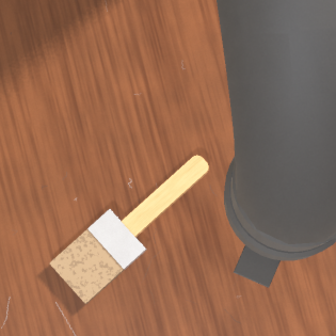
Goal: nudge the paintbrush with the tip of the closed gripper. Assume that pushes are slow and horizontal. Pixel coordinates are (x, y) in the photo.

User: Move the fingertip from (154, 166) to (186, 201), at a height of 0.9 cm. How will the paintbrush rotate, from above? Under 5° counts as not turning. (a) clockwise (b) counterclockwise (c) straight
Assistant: a
